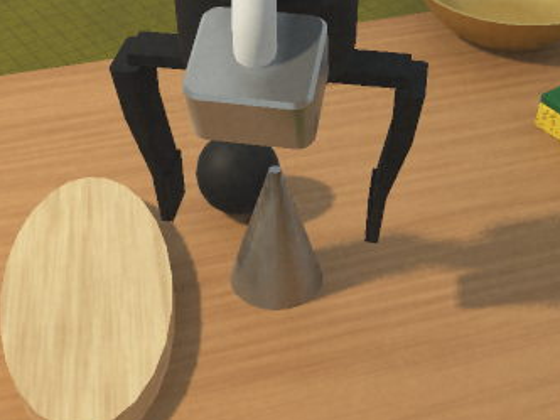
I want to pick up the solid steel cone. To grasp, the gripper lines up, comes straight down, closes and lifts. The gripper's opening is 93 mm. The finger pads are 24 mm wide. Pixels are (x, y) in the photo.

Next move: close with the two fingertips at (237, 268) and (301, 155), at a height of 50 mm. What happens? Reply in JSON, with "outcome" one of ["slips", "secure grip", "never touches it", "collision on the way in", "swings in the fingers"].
{"outcome": "secure grip"}
